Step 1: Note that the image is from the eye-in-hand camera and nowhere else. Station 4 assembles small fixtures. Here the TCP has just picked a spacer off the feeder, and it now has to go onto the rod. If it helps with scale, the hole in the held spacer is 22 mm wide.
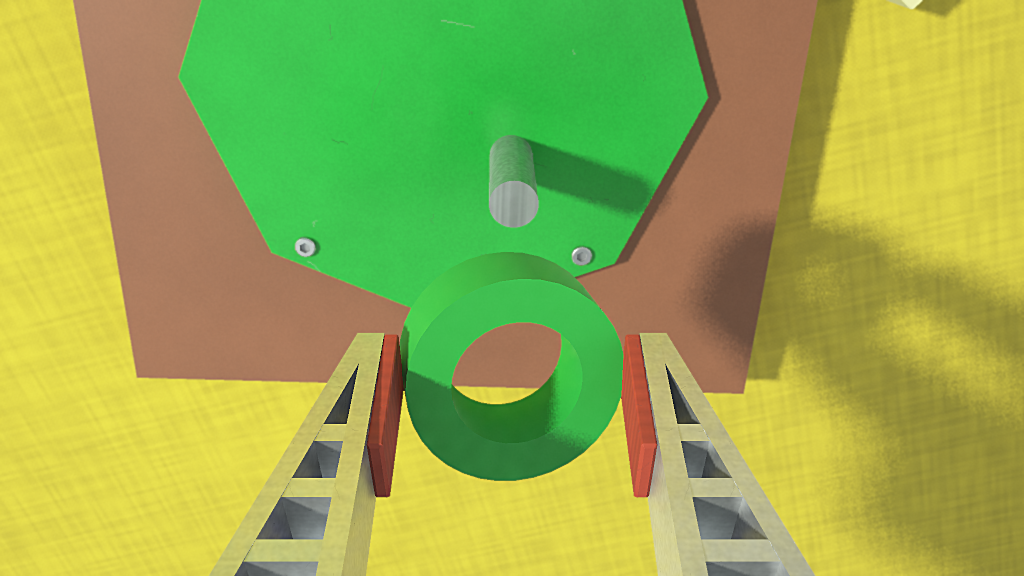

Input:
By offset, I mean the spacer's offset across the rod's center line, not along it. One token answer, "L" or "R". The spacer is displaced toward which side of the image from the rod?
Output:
L
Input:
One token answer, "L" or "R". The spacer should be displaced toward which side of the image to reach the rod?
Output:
R
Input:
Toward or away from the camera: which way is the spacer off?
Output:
Away from the camera
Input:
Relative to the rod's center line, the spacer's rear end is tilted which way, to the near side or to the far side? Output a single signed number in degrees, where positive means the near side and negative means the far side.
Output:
5.3
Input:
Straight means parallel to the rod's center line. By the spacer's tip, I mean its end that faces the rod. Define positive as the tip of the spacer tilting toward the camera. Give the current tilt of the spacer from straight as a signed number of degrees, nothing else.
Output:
-5.3
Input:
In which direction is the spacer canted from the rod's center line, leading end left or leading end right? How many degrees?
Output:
10.3° left
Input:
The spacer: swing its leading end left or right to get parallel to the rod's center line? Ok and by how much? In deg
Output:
10.3° right
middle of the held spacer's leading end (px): (501, 349)
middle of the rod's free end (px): (513, 204)
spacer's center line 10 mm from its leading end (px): (512, 373)
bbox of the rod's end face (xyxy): [489, 180, 538, 227]
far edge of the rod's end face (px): (514, 227)
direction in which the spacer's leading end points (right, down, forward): [-0.19, -0.34, 0.92]
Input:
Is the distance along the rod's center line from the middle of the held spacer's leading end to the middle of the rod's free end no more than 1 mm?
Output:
no
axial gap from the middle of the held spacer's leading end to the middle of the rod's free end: 36.4 mm
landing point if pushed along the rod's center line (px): (500, 265)
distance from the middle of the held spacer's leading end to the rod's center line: 14.2 mm
